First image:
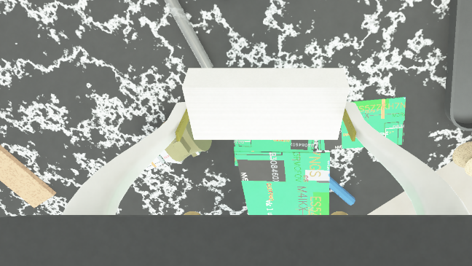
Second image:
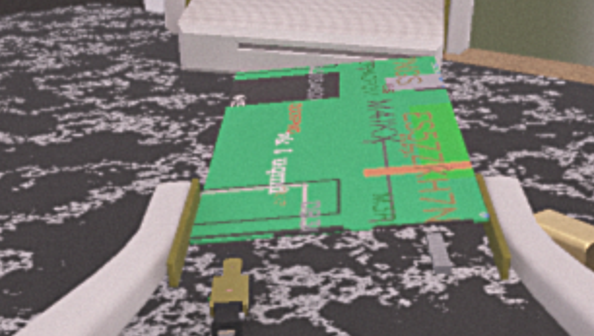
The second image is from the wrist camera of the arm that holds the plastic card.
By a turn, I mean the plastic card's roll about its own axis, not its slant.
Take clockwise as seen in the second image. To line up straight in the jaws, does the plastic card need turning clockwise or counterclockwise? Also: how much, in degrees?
clockwise, 4°

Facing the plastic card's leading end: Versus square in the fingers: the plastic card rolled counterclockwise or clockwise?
clockwise

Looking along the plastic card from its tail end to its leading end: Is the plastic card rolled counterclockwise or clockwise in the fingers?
counterclockwise
